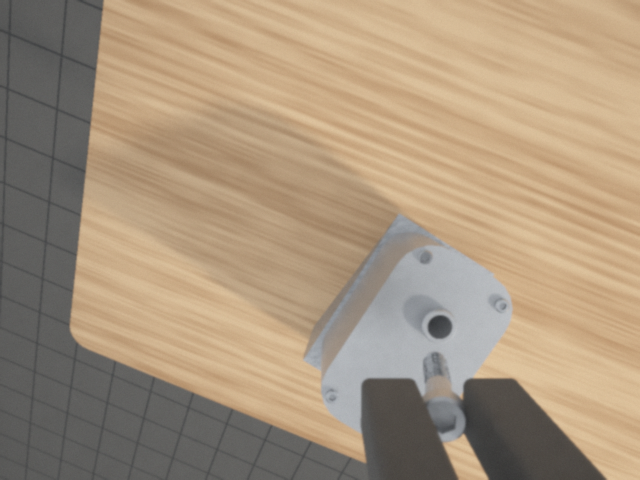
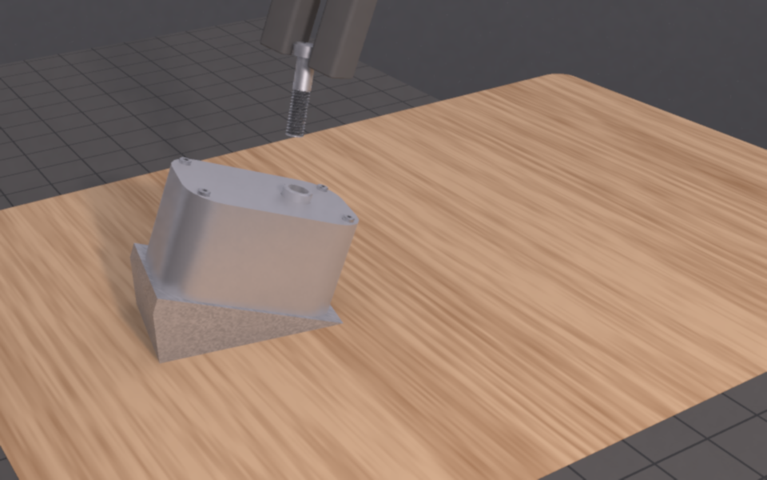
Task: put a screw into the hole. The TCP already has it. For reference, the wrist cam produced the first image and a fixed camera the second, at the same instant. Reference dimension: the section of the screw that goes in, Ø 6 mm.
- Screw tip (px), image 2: (294, 135)
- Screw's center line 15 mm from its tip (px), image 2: (301, 88)
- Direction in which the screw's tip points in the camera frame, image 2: [-0.17, 0.96, 0.23]
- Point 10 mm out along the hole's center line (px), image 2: (307, 160)
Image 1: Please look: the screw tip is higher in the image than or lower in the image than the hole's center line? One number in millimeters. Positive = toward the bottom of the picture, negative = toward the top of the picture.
3.8
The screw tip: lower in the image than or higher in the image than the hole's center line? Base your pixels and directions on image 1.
Lower
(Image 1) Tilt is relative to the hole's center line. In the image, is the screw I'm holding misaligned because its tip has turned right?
Yes
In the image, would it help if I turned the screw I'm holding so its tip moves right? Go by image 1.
No
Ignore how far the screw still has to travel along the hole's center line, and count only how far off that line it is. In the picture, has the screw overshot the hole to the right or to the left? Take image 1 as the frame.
It has overshot to the left.
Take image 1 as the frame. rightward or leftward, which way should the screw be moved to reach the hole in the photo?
rightward
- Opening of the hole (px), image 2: (298, 189)
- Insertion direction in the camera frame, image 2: [-0.32, 0.90, 0.31]
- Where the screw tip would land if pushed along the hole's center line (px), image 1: (421, 340)
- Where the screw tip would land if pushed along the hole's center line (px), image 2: (279, 183)
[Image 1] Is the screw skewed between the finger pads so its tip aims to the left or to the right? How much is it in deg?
Right, 10°
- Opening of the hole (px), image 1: (439, 327)
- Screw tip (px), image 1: (434, 362)
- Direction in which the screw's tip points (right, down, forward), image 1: [0.18, -0.14, 0.97]
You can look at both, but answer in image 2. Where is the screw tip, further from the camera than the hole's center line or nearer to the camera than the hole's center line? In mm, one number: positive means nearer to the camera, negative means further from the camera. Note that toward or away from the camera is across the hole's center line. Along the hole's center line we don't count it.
0.2
